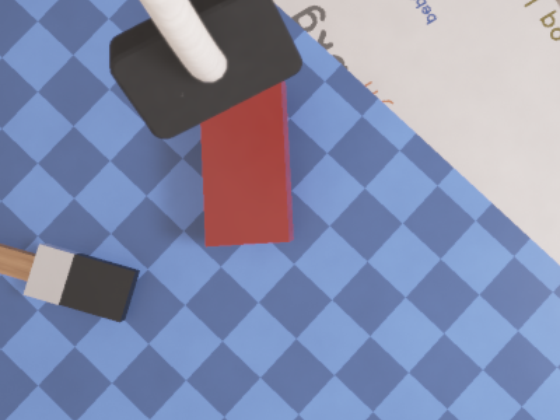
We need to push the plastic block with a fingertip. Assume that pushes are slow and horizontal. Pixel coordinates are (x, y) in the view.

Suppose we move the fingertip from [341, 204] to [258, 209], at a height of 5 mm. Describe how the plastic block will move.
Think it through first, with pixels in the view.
In the view, it goes mostly left.
The center of mass is at [247, 161].
The push's line passes below the center of mass.
Pushing left, below the center of mass, turns it clockwise.
Answer: It slides, and turns clockwise by about 25° (seen from above).
